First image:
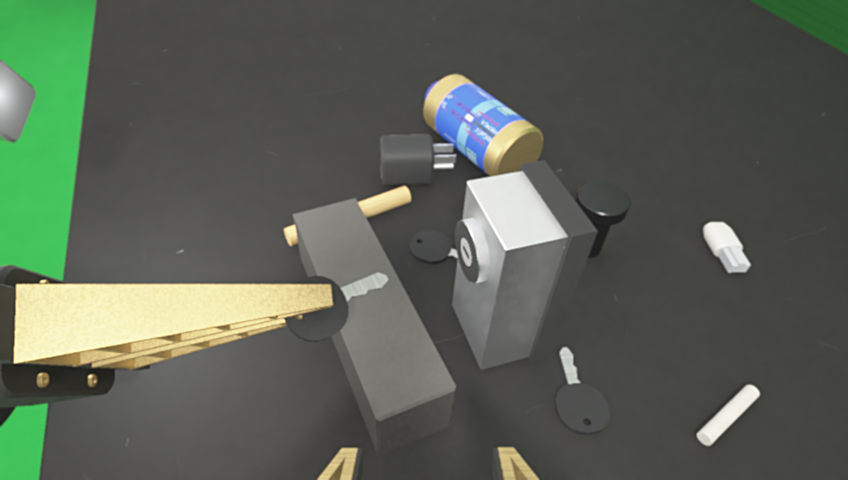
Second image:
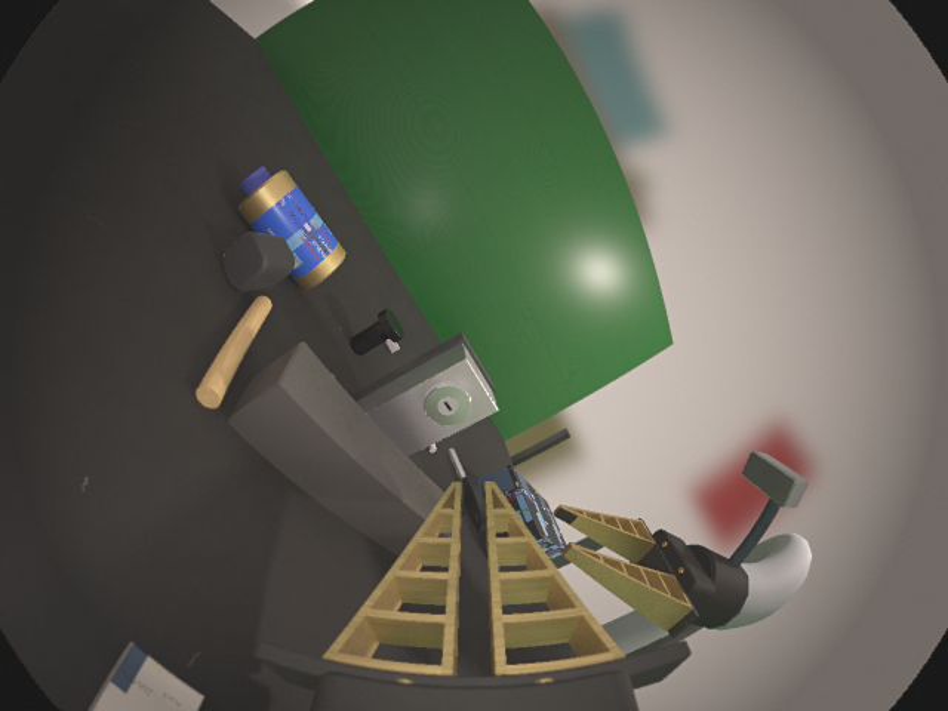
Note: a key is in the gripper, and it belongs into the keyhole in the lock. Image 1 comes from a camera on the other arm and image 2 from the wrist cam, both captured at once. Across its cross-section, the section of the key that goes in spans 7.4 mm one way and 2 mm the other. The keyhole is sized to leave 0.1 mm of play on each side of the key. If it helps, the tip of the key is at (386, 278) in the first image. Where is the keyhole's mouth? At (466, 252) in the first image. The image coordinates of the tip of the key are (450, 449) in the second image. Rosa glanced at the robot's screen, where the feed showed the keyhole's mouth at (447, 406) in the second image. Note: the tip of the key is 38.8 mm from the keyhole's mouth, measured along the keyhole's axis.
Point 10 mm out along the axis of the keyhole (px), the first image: (445, 256)
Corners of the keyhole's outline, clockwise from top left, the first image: (463, 244), (469, 256), (468, 259), (462, 248)
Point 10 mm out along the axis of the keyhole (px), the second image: (448, 414)
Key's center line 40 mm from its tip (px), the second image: (477, 511)
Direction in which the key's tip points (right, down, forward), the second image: [-0.36, -0.56, 0.75]
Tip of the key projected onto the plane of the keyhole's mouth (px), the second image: (446, 411)
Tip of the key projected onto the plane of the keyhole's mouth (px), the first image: (467, 260)
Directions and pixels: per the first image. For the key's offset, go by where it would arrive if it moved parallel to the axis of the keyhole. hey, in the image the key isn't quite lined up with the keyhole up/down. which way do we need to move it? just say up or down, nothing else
up
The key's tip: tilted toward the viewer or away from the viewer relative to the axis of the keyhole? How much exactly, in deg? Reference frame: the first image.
Away, 17°
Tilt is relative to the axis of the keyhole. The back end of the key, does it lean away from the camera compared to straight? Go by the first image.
No
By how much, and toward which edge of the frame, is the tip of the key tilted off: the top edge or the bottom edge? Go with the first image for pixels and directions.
9° toward the top edge
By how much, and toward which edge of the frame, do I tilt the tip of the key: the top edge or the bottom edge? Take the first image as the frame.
9° toward the bottom edge
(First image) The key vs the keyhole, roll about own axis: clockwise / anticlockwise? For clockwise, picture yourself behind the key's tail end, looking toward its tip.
Clockwise
